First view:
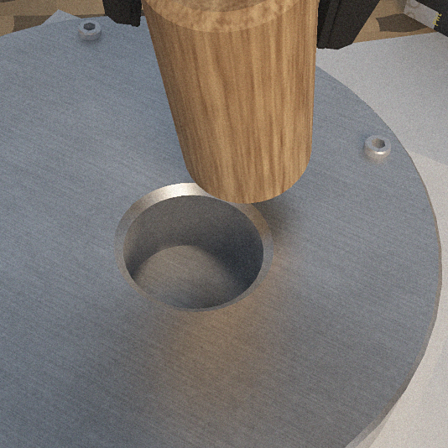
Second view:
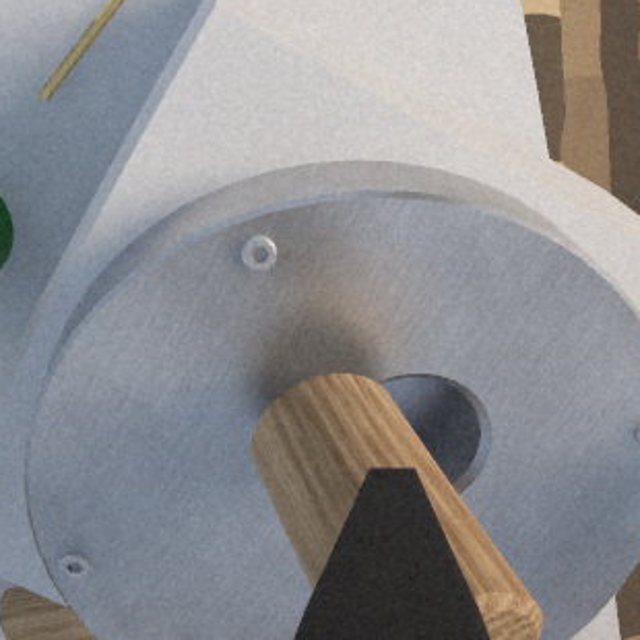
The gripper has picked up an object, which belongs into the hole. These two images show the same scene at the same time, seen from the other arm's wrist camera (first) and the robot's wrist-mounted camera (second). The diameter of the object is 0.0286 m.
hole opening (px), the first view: (193, 243)
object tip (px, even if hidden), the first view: (247, 150)
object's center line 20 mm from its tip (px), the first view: (241, 99)
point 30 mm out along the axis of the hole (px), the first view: (198, 147)
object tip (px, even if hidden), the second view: (321, 428)
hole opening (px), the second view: (409, 447)
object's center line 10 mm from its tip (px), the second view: (339, 461)
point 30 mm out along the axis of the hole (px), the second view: (440, 531)
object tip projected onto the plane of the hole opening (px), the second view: (316, 403)
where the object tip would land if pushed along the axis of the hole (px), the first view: (243, 179)
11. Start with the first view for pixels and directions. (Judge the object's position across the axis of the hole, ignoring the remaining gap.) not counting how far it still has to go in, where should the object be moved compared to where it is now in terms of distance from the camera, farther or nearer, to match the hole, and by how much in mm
nearer, 20.1 mm
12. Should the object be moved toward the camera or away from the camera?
toward the camera
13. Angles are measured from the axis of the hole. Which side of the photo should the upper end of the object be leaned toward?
The right.
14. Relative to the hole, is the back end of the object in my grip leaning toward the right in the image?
No
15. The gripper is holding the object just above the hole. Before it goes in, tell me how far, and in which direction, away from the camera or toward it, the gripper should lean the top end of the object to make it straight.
14 degrees, away from the camera
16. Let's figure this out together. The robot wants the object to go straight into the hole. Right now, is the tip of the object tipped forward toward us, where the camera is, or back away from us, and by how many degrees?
Back away from us, 14 degrees.
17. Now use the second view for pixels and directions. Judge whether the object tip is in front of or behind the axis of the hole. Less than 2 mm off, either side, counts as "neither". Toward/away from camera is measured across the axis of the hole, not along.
in front
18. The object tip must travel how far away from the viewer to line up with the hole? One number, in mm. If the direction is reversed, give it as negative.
16.0
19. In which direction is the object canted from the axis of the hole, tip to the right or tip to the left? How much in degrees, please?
11° left
